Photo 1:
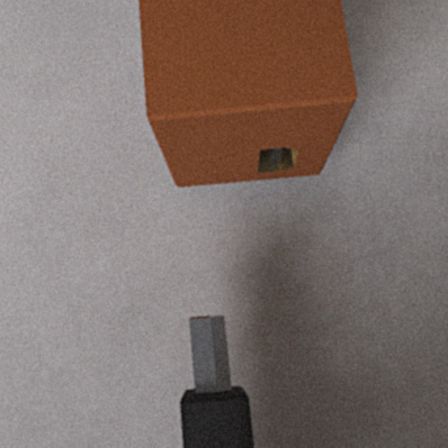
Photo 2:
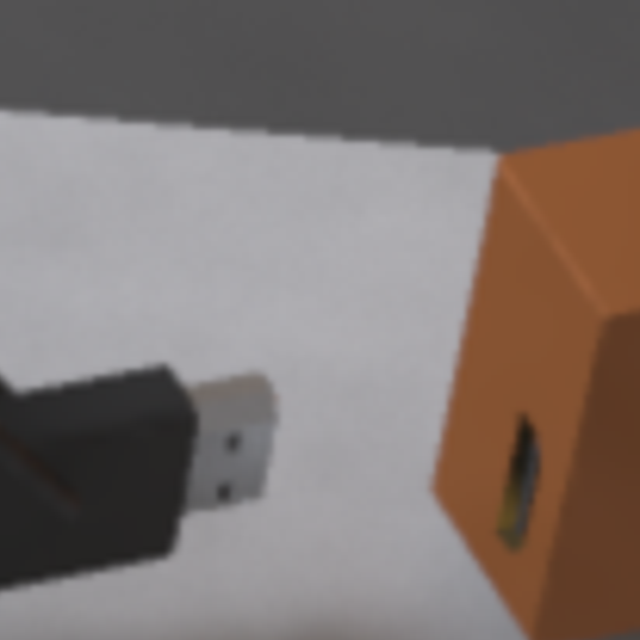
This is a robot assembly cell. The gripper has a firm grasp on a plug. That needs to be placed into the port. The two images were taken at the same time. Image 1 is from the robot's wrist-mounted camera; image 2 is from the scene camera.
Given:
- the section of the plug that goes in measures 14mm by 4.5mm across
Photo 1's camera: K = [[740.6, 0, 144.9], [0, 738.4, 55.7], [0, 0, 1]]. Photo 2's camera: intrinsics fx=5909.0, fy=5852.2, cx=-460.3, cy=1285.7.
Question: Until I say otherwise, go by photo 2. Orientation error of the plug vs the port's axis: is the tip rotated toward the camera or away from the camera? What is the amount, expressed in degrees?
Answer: 0.0°

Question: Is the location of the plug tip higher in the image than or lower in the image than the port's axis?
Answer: higher

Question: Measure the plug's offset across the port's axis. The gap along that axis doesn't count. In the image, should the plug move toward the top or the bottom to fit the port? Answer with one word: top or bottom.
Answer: bottom

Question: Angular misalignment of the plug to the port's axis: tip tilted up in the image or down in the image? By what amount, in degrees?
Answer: 0.0°

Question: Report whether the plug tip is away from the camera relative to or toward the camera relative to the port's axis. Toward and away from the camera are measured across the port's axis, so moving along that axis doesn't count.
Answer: away

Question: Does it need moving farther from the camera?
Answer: No.
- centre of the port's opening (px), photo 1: [277, 160]
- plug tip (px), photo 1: [206, 317]
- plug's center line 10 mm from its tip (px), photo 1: [214, 399]
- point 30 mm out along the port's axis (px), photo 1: [307, 389]
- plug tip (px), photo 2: [262, 443]
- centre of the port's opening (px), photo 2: [520, 488]
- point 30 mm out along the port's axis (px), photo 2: [216, 548]
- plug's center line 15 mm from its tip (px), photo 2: [110, 472]
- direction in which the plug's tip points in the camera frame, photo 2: [0.95, -0.21, 0.24]
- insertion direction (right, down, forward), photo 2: [0.95, -0.21, 0.24]
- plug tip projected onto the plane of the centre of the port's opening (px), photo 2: [466, 403]
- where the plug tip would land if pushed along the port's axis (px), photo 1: [193, 167]
